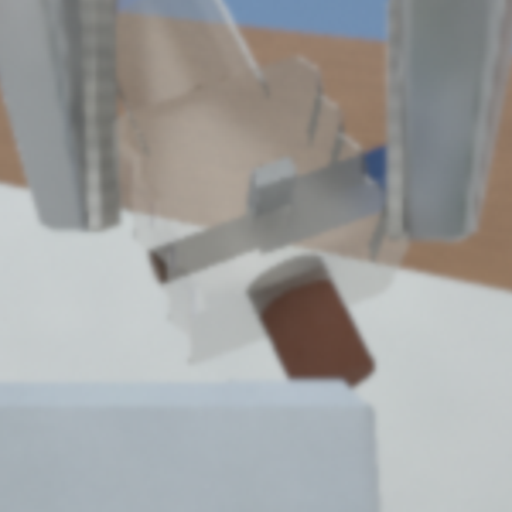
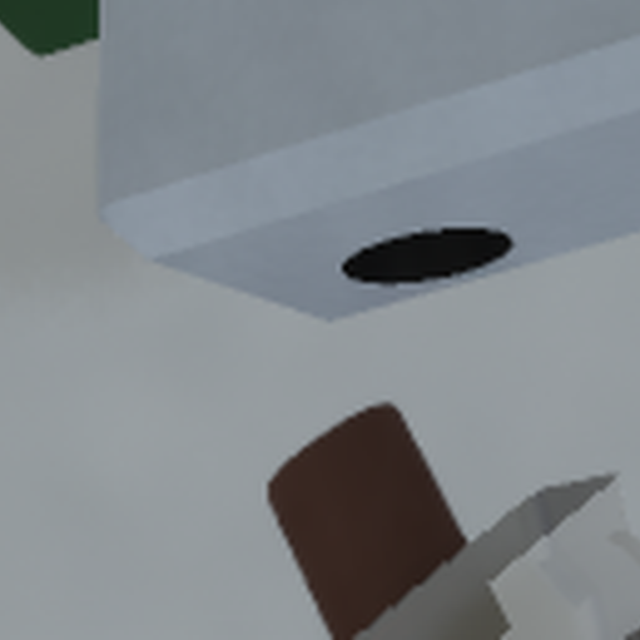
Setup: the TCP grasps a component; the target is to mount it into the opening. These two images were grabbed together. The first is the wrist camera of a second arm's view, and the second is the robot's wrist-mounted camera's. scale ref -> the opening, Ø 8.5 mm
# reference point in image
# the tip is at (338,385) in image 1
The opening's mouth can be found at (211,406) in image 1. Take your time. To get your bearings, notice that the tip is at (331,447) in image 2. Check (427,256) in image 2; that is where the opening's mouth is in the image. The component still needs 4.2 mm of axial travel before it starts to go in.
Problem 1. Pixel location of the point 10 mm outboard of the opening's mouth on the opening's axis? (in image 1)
(208,289)
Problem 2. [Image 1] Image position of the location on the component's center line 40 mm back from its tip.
(178,63)
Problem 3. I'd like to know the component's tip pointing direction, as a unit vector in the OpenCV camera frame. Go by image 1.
[0.37, 0.84, -0.39]
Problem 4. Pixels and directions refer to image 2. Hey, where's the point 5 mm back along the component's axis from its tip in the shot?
(374,536)
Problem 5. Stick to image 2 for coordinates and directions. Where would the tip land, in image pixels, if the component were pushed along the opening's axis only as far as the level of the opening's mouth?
(325,364)
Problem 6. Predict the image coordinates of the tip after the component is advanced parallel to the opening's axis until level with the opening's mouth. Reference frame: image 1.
(340,429)
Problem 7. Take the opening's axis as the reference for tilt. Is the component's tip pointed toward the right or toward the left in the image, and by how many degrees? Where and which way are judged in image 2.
Toward the left, 23°
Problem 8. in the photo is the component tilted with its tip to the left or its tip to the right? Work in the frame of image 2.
left
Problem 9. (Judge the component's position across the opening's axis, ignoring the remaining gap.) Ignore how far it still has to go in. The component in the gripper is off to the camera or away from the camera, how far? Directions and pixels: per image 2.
Away from the camera, 18 mm.
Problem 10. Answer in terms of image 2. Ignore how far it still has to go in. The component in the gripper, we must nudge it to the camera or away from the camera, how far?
To the camera, 18 mm.
